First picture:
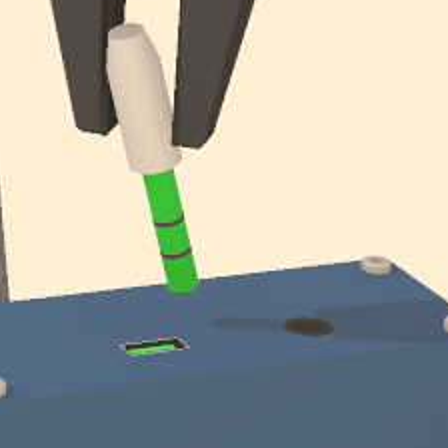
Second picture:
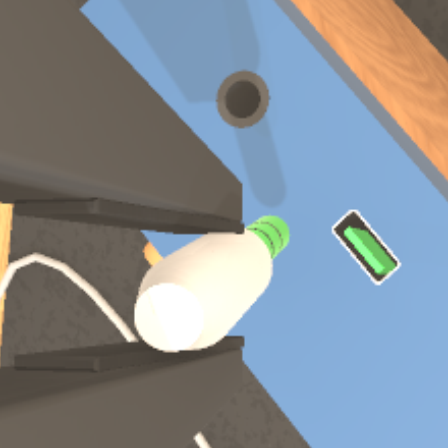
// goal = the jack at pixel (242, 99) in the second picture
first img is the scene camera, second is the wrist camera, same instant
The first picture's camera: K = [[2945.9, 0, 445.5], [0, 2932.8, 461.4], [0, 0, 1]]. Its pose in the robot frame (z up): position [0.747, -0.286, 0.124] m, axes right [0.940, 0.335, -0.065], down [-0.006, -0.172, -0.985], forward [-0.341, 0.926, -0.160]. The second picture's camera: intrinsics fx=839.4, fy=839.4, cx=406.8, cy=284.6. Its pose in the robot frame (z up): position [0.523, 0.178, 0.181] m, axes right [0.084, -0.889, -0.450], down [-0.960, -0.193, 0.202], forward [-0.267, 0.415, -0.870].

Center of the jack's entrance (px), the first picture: x=308, y=326
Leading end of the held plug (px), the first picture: x=184, y=288
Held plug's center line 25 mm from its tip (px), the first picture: x=160, y=182
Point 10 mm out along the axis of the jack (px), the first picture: x=312, y=281
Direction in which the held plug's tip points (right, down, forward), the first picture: [0.14, 0.81, 0.57]
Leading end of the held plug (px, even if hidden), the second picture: x=271, y=233
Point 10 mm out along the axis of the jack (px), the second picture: x=217, y=86
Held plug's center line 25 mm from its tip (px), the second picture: x=240, y=259
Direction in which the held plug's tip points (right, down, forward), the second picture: [0.02, -0.20, 0.98]
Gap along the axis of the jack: 7.7 mm
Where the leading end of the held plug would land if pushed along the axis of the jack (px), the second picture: x=288, y=236
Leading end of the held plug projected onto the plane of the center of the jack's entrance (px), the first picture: x=182, y=323
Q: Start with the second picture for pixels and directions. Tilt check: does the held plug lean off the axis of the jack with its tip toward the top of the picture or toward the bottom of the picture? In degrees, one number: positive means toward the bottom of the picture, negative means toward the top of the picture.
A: -7
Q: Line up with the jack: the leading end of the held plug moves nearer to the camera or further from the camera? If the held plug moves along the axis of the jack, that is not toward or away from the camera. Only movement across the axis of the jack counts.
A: Further
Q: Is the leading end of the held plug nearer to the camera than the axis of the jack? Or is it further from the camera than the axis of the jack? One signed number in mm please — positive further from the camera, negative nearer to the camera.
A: -16.5
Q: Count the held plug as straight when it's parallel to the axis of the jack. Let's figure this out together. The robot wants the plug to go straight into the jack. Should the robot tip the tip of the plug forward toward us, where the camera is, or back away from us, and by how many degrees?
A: Forward toward us, 16 degrees.
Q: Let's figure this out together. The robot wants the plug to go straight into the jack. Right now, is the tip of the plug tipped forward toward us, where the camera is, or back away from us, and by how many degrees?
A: Back away from us, 16 degrees.
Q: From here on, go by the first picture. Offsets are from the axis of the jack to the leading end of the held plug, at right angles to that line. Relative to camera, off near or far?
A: Near
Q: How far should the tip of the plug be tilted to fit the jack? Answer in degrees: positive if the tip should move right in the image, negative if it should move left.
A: -14°
